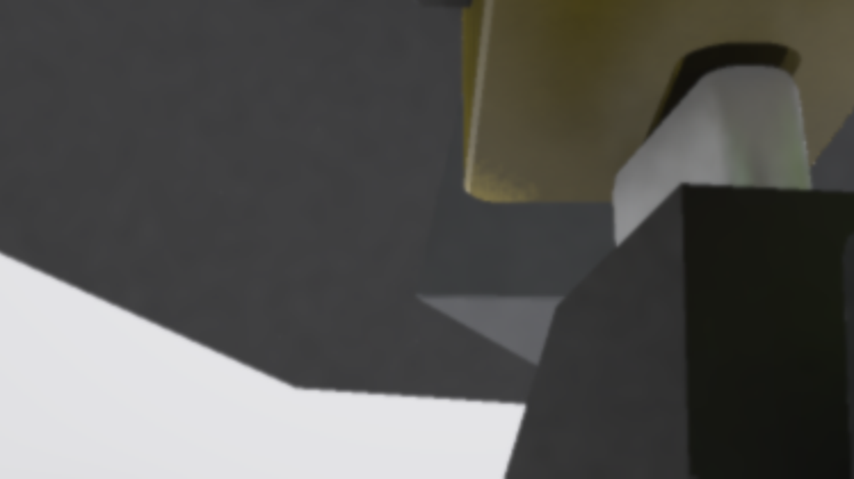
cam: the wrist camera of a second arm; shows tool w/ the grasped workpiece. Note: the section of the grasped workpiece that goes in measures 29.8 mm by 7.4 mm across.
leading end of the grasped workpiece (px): (696, 132)
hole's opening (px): (709, 121)
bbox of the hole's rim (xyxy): [643, 46, 787, 180]
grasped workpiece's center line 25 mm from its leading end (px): (727, 449)
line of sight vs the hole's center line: 69.6 degrees
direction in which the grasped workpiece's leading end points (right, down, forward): [-0.02, -0.87, 0.49]
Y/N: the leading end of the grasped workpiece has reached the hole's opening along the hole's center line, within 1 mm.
yes
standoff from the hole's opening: 0 mm
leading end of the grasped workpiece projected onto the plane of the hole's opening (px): (696, 130)
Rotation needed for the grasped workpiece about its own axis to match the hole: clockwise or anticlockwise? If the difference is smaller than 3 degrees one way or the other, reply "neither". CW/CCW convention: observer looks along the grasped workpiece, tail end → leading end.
anticlockwise
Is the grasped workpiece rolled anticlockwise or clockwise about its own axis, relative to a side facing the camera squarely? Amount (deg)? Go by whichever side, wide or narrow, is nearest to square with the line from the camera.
clockwise, 21.3 degrees
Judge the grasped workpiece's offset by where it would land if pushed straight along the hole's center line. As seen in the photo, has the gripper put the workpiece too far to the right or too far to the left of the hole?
It has put it too far to the left.
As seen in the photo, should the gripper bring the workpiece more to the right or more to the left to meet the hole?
It should bring it more to the right.
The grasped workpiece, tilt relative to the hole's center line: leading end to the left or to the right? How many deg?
0.0 degrees
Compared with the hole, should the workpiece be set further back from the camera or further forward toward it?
Further forward
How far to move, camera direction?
2 mm toward the camera.
